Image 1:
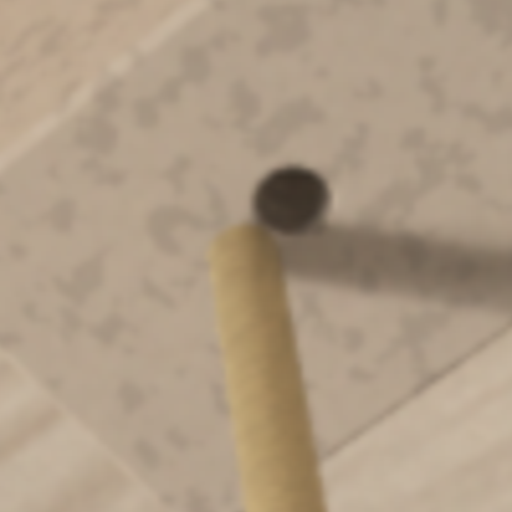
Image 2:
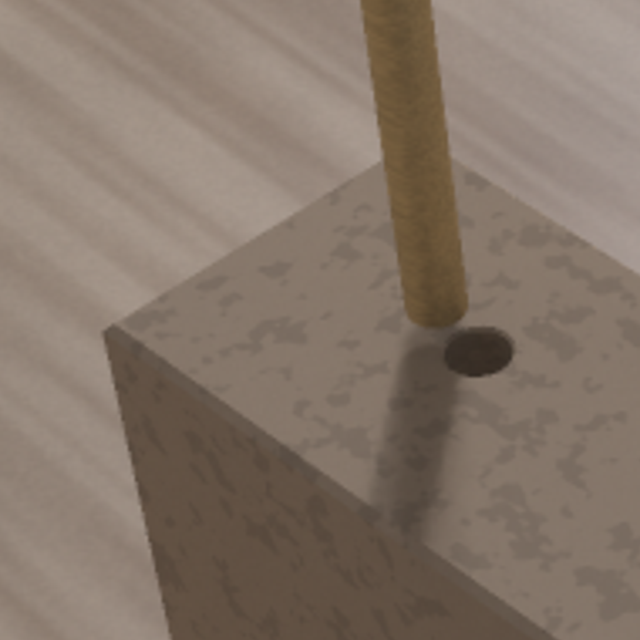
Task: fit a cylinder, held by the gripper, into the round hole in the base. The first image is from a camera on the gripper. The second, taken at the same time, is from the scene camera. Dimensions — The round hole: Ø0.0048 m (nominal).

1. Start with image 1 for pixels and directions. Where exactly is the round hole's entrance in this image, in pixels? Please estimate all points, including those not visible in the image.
[294, 203]
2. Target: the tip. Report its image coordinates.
[243, 253]
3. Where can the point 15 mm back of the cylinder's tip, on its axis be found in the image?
[264, 381]
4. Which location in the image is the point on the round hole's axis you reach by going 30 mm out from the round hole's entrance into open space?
[290, 472]
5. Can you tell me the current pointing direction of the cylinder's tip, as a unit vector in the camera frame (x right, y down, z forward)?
[-0.10, -0.60, 0.79]
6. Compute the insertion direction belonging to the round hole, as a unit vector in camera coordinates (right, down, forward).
[0.00, -0.60, 0.80]
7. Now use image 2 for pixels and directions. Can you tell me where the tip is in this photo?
[436, 307]
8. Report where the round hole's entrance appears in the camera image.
[478, 351]
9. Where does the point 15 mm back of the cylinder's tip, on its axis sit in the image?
[416, 153]
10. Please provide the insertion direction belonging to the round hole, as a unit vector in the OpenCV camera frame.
[-0.03, 0.71, 0.70]
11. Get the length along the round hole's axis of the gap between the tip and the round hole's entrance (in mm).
2 mm
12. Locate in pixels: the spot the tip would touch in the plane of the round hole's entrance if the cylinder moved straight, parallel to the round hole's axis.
[439, 325]
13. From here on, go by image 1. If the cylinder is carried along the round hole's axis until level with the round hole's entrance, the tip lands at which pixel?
[244, 240]
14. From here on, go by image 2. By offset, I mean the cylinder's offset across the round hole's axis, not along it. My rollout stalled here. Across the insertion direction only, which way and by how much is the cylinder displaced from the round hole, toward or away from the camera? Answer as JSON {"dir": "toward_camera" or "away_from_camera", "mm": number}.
{"dir": "away_from_camera", "mm": 3}
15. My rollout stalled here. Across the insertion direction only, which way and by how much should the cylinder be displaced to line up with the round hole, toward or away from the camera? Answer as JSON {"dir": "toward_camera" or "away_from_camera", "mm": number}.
{"dir": "toward_camera", "mm": 3}
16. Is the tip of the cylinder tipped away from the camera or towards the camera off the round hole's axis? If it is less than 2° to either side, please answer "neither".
away
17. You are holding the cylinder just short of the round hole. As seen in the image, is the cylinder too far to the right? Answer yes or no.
No
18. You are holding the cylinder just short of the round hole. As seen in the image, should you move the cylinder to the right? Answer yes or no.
Yes
